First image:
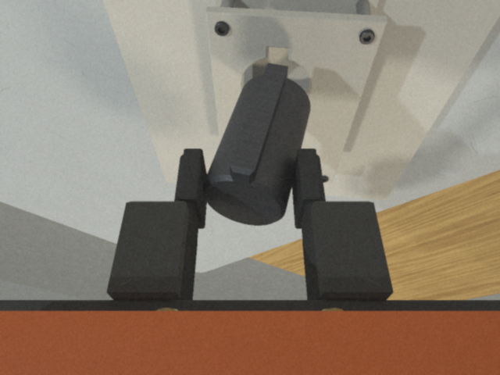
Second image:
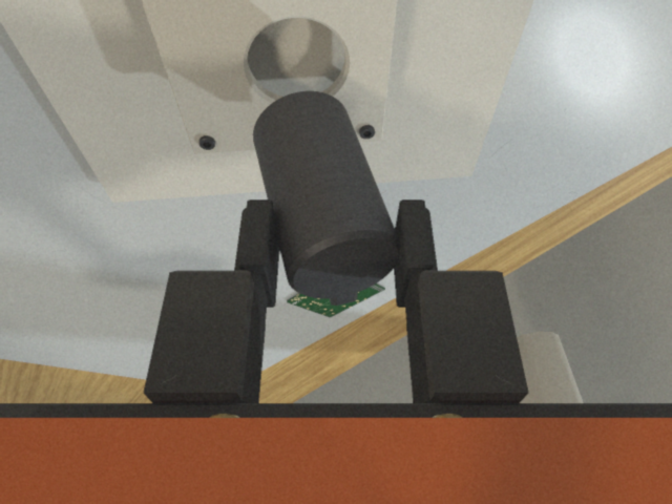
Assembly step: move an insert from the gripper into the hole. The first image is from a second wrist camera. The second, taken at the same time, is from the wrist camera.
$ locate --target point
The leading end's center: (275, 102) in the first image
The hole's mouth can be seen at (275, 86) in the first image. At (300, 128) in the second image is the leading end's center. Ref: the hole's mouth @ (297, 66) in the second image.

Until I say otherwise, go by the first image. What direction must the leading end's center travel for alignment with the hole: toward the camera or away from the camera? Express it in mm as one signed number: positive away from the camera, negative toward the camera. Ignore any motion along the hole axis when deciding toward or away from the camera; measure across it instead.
7
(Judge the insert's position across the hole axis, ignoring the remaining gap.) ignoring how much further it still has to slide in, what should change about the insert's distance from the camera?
make it farther
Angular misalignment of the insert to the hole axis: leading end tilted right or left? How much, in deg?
Right, 10 degrees
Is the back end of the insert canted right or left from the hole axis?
Left
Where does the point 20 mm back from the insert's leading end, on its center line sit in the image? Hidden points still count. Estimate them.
(262, 141)
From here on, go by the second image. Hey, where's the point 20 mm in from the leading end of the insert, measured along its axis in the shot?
(318, 182)
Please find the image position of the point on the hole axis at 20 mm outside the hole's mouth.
(301, 115)
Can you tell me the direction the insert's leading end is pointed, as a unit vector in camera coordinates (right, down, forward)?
[-0.26, -0.82, 0.52]
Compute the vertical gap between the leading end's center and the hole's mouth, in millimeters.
17 mm
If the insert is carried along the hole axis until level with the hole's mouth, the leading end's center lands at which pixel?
(297, 88)
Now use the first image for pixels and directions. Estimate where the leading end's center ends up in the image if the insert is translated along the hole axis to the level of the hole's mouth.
(277, 72)
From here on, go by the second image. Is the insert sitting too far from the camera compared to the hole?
Yes
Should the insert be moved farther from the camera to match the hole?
No
